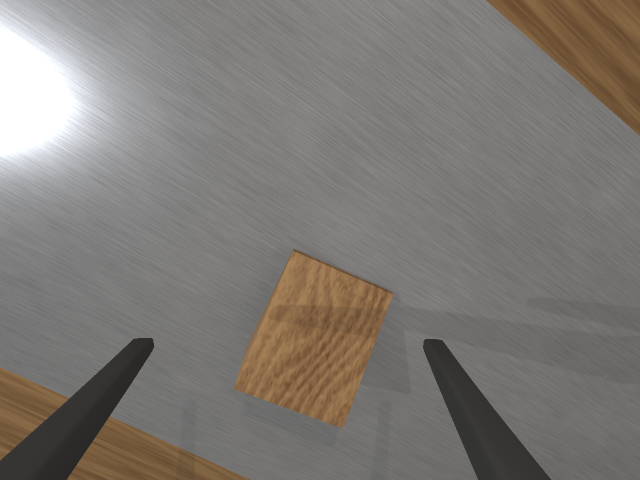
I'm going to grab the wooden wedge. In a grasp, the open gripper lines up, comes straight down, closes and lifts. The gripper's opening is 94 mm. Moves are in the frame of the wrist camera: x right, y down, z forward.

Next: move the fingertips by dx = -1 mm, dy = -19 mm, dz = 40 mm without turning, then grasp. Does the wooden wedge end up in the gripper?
No
